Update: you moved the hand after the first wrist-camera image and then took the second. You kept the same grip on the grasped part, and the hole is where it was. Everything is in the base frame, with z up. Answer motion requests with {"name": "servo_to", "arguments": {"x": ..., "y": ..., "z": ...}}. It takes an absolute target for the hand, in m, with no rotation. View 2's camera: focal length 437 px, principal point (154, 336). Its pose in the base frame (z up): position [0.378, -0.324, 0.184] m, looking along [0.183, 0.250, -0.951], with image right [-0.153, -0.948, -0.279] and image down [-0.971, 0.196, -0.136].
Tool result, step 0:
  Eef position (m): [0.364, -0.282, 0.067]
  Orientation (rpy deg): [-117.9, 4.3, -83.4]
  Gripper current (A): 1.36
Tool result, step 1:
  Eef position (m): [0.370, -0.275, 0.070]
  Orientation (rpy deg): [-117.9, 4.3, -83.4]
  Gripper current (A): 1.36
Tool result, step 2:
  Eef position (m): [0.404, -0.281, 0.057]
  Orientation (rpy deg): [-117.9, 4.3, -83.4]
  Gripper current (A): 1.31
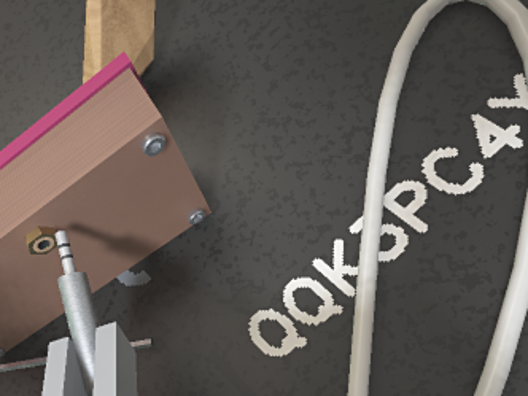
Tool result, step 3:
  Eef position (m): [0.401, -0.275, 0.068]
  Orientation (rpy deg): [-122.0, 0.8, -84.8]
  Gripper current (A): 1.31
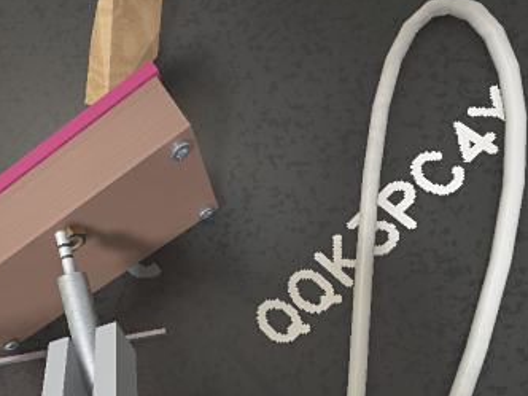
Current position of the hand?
[0.401, -0.275, 0.068]
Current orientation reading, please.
[-122.0, 0.8, -84.8]
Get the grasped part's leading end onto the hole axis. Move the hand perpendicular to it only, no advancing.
{"name": "servo_to", "arguments": {"x": 0.401, "y": -0.274, "z": 0.058}}
